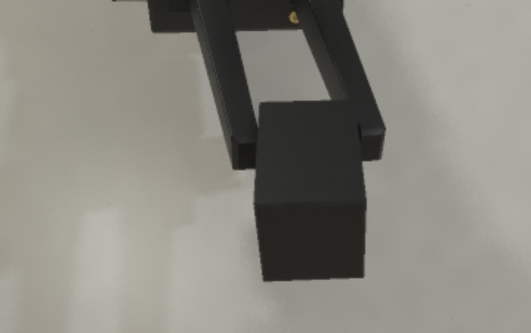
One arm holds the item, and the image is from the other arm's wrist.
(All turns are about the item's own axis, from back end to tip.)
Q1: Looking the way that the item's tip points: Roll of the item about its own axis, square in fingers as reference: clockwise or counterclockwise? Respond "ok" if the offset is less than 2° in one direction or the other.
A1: clockwise
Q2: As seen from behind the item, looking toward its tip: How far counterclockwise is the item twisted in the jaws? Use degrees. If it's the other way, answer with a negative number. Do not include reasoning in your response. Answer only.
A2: -5
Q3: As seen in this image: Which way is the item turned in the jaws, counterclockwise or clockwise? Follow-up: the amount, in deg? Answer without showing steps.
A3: counterclockwise, 5°
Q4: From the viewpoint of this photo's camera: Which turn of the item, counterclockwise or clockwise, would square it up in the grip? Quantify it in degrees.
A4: clockwise, 5°
